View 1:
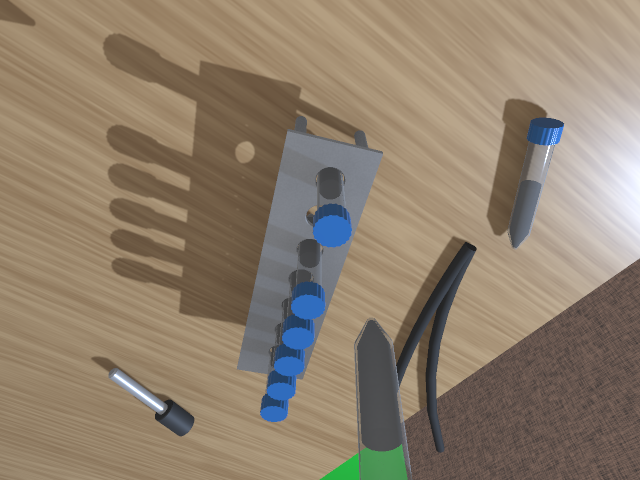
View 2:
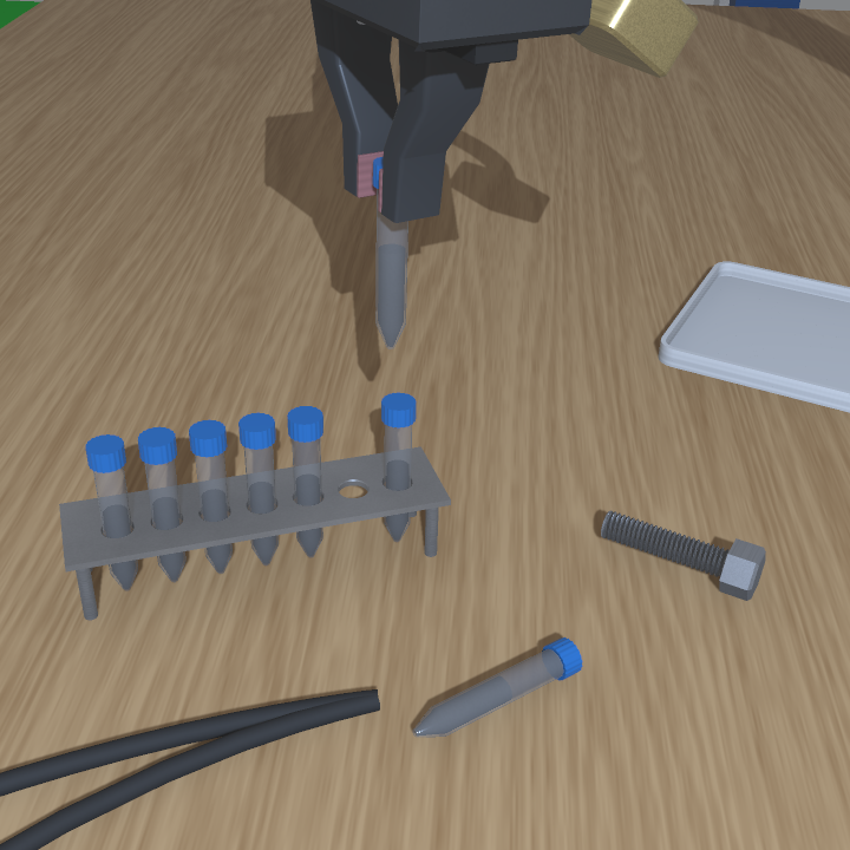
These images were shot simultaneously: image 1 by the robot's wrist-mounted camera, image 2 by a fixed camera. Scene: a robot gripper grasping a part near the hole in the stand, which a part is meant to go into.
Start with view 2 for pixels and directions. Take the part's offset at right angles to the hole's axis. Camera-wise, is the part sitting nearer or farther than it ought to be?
nearer
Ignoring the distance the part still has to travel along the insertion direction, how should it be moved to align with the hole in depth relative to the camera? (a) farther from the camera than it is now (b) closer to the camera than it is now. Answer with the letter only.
a
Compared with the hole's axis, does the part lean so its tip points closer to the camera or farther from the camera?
Closer
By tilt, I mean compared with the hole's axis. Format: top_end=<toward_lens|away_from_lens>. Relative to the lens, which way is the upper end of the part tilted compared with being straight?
top_end=away_from_lens
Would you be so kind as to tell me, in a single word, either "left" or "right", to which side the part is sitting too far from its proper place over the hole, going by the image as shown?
right
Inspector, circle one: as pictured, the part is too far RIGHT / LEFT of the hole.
Right
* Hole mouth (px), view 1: (319, 217)
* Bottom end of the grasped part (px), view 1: (371, 320)
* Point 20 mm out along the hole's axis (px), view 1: (319, 244)
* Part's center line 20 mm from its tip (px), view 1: (376, 377)
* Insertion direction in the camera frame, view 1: [0.00, -0.57, 0.82]
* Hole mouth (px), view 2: (353, 488)
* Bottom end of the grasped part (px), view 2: (390, 347)
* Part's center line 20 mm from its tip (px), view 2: (391, 294)
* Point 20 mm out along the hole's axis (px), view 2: (352, 445)
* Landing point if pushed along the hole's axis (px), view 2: (389, 503)
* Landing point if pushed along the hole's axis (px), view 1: (355, 202)
